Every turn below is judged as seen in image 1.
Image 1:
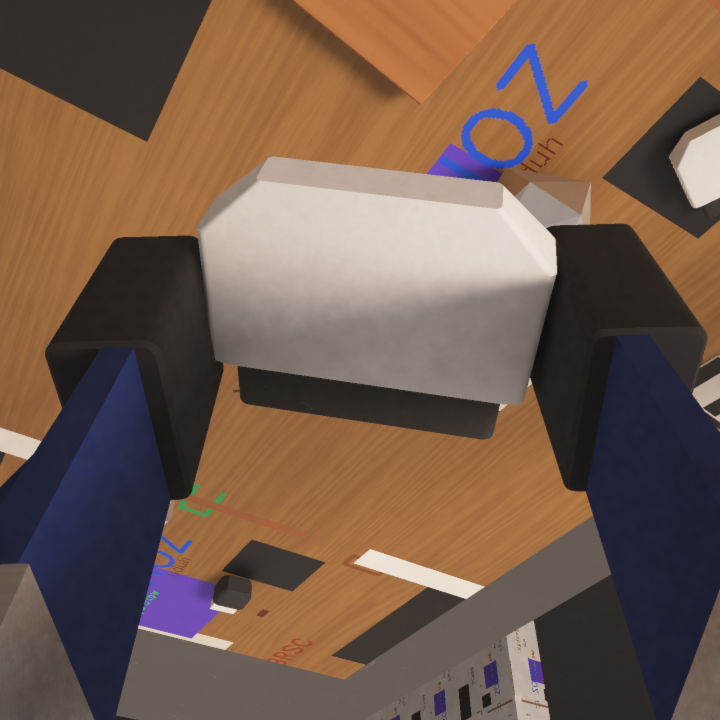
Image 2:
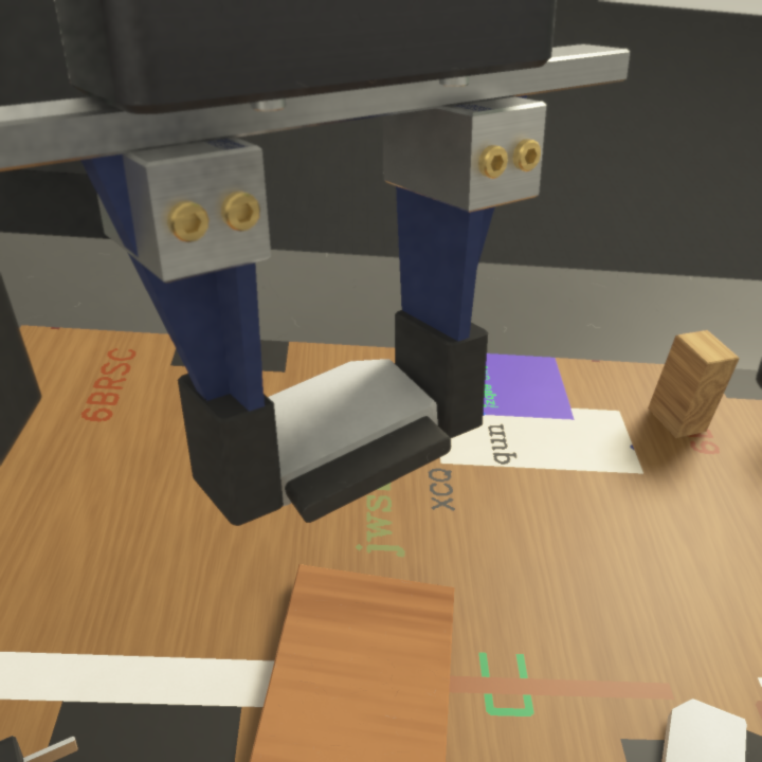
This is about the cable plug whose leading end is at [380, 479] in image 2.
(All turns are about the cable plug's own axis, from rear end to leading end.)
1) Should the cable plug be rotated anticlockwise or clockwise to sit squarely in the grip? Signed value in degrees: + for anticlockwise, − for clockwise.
10

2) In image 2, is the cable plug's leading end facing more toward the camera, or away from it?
Toward
